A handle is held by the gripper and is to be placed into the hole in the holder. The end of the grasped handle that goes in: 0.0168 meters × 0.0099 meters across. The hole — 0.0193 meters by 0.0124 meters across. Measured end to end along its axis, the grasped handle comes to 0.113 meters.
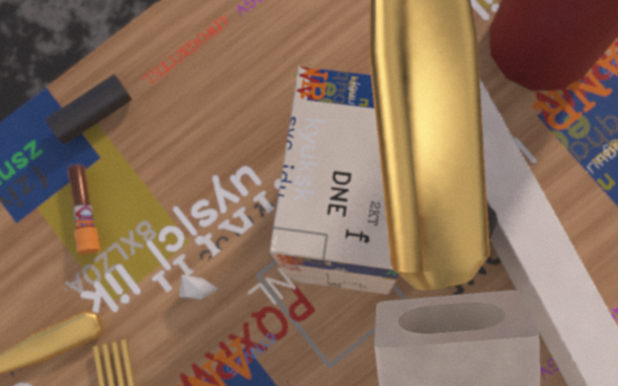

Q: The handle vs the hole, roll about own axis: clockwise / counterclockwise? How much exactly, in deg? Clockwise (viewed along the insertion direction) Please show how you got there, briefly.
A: Across its leading end, its midline runs from (414, 287) to (469, 276)
Matched to the hole, that would run from (412, 284) to (472, 279)
So it's rolled about 20° counterclockwise
=> counterclockwise, 20°
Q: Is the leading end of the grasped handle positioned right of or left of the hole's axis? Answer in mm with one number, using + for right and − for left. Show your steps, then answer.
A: Leading end at (442, 281), hole at (450, 317)
Gap along the axis ≈ 9.6 mm
Pushed straight in, it lands at (446, 332)
Its miss has a component of 6.0 px left
Scale that way ≈ 5.71 px/mm
Offset = 6.0 / 5.71 = 1.1 mm
=> -1.1
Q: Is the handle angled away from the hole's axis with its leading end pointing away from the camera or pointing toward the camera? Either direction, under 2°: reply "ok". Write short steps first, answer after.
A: If it were straight, the handle would be seen about 69° from end-on
It's seen about 72° from end-on
Its rear end leans 72 - 69 = 3° away from the camera, so its leading end points toward the camera
=> toward
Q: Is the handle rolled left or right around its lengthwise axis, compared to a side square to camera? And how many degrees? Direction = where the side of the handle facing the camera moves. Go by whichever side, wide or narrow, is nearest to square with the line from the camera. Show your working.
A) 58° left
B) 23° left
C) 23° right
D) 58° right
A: Across its leading end, its midline runs from (414, 287) to (469, 276)
Square to the camera, that would run from (412, 284) to (472, 279)
So it's rolled about 23° right
=> C
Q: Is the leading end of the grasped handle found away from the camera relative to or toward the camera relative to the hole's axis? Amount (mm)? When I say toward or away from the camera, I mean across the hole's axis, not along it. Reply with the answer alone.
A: toward, 6.5 mm
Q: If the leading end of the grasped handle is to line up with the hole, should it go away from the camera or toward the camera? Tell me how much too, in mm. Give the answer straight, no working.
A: away, 6.5 mm
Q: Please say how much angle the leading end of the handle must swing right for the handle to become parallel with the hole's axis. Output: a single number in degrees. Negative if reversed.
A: 0
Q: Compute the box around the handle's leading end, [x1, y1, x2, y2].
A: [413, 273, 471, 290]
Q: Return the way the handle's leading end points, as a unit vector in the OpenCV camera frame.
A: [0.13, 0.94, 0.31]
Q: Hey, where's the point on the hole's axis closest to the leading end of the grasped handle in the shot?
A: (447, 268)
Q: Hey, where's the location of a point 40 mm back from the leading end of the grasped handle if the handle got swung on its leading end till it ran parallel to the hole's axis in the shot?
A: (423, 30)
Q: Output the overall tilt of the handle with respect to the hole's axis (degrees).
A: 3°
